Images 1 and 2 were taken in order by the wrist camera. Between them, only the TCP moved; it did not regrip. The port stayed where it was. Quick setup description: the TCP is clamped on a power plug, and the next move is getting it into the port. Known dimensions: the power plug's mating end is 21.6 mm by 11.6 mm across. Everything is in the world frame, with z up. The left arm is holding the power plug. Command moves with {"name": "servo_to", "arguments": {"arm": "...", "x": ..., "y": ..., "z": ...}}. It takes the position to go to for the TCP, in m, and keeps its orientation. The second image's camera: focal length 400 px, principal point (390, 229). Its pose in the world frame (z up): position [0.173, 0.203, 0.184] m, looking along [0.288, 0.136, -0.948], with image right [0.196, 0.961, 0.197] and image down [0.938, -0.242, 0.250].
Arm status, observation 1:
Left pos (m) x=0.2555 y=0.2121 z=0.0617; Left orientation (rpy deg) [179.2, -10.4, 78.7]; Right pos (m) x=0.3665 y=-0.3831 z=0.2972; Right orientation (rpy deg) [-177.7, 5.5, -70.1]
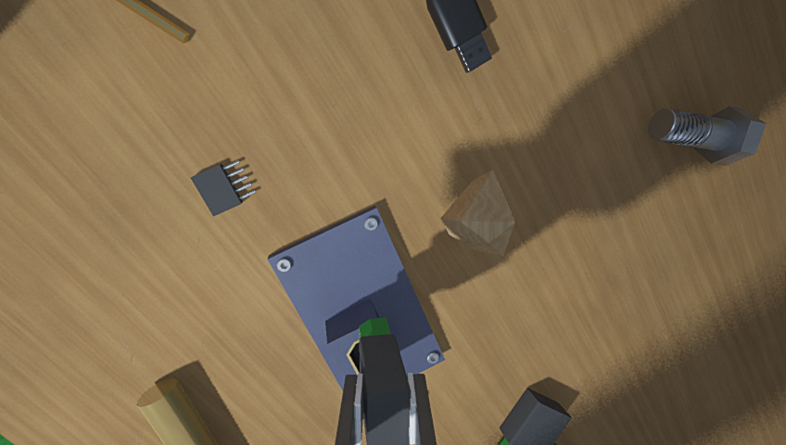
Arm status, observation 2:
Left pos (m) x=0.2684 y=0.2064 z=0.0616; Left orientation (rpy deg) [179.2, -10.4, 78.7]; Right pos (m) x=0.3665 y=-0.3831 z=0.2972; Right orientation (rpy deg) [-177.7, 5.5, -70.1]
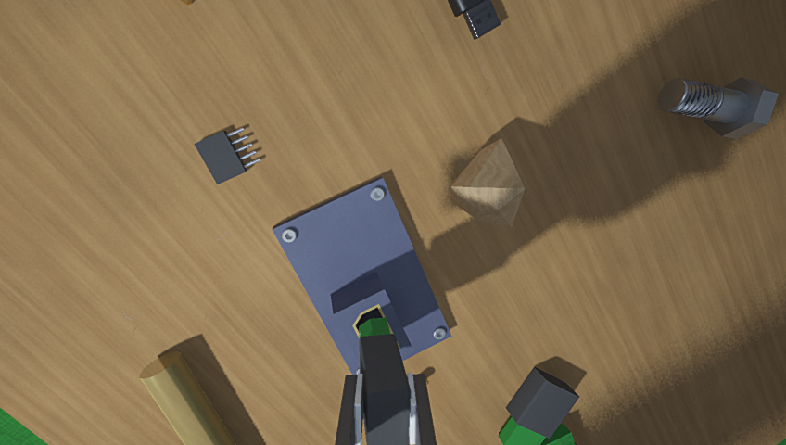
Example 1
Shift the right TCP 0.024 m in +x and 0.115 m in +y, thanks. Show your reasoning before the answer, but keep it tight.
Now at x=0.3665 y=-0.3831 z=0.2972
Move by x=0.0240 y=0.1150 z=0.0000
x: 0.3665 + 0.0240 = 0.3905
y: -0.3831 + 0.1150 = -0.2681
z: 0.2972 + 0.0000 = 0.2972
Final answer: {"name": "servo_to", "arguments": {"arm": "right", "x": 0.3905, "y": -0.2681, "z": 0.2972}}

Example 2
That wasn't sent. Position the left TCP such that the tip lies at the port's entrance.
{"name": "servo_to", "arguments": {"arm": "left", "x": 0.2675, "y": 0.2082, "z": 0.0586}}
